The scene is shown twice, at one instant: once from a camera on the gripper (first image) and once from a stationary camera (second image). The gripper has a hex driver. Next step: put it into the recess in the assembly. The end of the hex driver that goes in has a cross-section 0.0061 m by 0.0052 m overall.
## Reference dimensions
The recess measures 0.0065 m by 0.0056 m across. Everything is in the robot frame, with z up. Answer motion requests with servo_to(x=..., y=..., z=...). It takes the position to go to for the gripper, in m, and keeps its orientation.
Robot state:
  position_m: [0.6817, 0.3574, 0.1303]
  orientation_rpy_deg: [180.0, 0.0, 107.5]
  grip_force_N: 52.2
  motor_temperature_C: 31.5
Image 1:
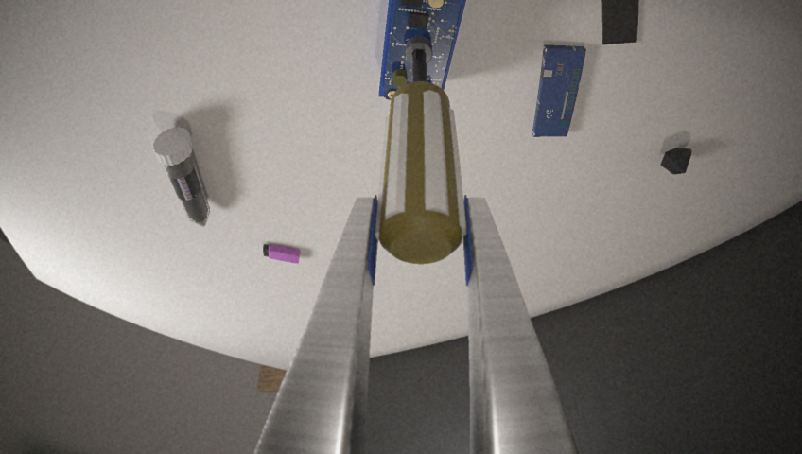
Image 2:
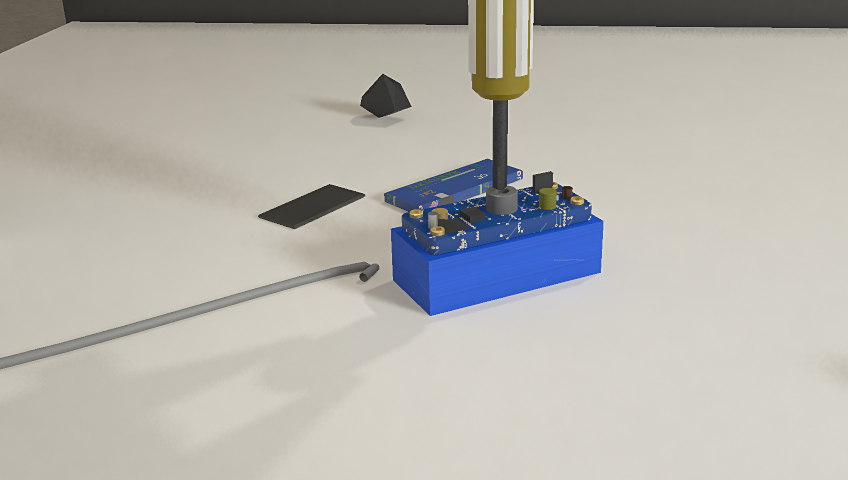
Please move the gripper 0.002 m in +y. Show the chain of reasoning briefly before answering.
Now at [0.6817, 0.3574, 0.1303]
Move by [0.0000, 0.0020, 0.0000]
x: 0.6817 + 0.0000 = 0.6817
y: 0.3574 + 0.0020 = 0.3594
z: 0.1303 + 0.0000 = 0.1303
Answer: servo_to(x=0.6817, y=0.3594, z=0.1303)
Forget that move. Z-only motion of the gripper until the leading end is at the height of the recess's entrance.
servo_to(x=0.6817, y=0.3574, z=0.1288)
